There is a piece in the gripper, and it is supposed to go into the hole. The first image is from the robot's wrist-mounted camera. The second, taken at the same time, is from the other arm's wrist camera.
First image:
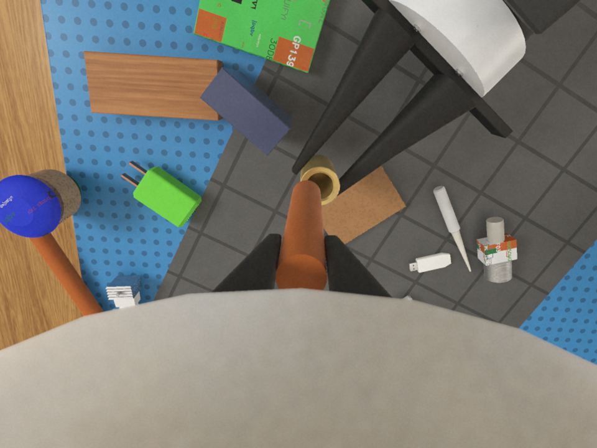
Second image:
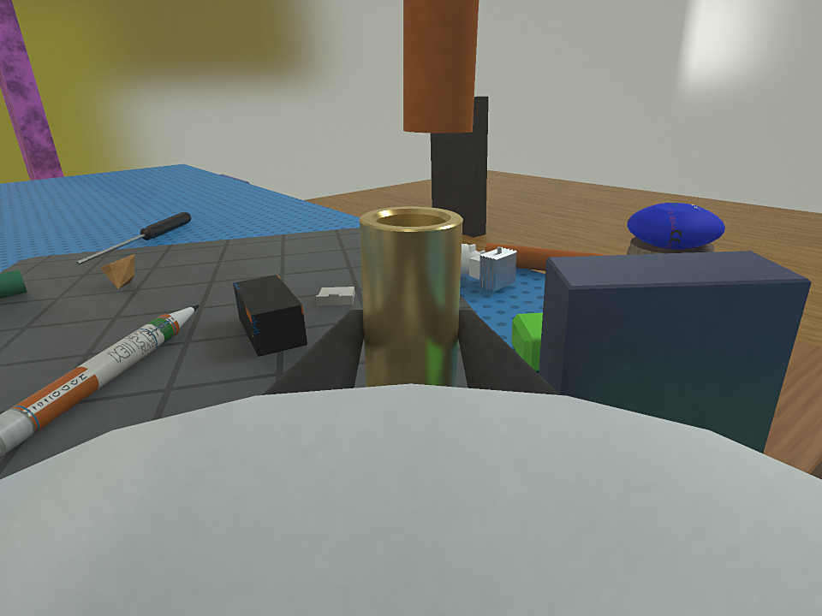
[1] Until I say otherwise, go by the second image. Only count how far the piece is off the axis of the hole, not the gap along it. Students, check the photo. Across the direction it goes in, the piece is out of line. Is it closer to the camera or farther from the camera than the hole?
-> Farther
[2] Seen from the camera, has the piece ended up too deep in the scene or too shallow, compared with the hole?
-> Too deep
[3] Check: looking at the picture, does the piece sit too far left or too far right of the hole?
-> Too far right
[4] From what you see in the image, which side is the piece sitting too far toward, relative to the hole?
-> The right
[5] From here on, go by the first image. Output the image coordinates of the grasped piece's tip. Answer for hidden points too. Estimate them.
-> [306, 194]
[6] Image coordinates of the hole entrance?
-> [319, 186]
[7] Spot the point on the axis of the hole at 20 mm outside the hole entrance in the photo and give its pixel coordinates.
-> [321, 195]
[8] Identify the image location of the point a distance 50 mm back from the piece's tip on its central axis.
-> [304, 224]
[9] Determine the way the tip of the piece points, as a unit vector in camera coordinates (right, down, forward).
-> [0.04, -0.33, 0.94]
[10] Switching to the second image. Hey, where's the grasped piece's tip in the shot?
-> [437, 131]
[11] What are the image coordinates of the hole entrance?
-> [410, 216]
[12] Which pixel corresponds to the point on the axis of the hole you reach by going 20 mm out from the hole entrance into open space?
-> [410, 124]
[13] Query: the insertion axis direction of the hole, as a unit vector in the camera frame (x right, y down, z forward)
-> [0.00, 0.92, 0.39]
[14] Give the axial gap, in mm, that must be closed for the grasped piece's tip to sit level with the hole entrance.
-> 18.3 mm
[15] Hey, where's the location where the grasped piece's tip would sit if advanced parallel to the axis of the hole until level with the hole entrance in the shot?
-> [436, 212]
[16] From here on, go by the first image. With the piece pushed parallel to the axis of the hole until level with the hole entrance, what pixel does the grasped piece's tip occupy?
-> [306, 186]
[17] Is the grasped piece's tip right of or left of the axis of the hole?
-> left
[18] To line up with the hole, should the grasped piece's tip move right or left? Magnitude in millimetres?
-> right, 7.9 mm
